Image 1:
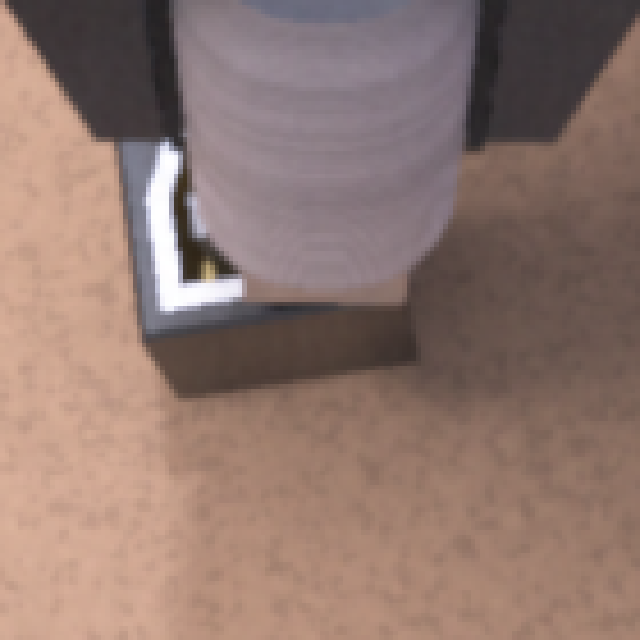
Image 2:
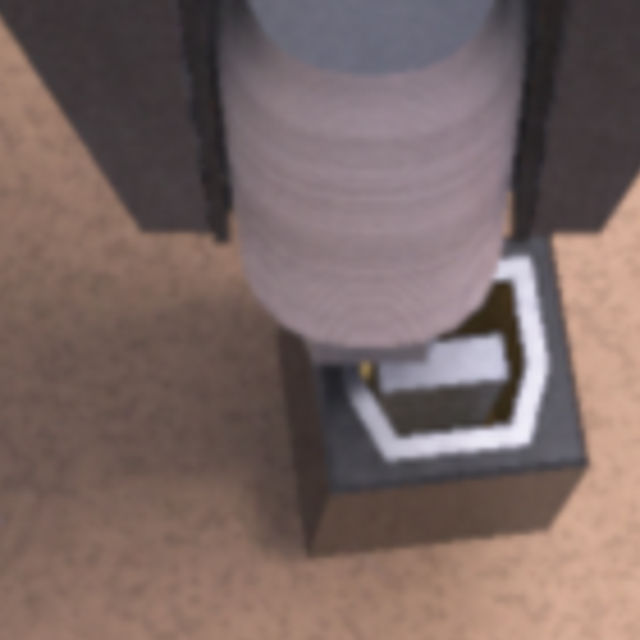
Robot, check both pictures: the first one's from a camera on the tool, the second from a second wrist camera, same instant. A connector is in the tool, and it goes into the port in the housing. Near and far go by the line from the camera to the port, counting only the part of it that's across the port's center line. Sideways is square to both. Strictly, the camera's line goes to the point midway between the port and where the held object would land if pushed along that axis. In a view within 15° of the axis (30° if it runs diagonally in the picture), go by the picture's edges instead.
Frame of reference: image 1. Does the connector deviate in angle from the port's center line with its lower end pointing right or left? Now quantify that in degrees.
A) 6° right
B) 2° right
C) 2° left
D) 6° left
D

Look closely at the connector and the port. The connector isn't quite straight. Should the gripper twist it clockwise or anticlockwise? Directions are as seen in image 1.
anticlockwise

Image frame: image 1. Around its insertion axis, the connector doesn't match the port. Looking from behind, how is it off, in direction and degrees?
Clockwise by 8°

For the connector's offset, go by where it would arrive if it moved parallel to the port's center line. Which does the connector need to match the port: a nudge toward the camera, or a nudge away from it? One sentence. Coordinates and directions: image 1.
It needs a nudge away from the camera.

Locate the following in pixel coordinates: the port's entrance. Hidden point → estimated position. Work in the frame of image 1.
(251, 201)

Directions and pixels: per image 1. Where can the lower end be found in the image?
(324, 233)

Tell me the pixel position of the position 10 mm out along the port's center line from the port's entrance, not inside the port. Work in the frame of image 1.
(227, 147)

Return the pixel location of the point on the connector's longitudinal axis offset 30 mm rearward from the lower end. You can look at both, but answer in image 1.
(325, 40)

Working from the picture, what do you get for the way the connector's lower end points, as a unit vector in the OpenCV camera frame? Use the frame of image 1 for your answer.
[0.02, 0.31, 0.95]

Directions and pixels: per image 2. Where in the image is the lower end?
(370, 293)

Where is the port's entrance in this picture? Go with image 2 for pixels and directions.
(443, 359)

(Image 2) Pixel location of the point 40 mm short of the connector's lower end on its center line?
(371, 11)

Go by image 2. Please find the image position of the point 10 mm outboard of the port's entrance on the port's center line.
(468, 301)

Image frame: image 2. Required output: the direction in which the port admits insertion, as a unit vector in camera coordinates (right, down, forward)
[-0.08, 0.32, 0.94]

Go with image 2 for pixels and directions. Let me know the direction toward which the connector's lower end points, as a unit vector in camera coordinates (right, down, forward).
[0.02, 0.31, 0.95]

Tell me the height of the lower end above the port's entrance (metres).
0.0028 m

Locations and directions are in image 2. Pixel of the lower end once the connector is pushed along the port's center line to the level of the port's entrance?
(364, 309)

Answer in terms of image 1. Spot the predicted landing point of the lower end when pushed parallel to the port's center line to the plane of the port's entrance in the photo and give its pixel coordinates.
(329, 246)

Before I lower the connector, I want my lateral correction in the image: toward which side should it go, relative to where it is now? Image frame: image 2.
The right.

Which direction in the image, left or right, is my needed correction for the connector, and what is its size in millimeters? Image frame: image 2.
Right, 4.6 mm
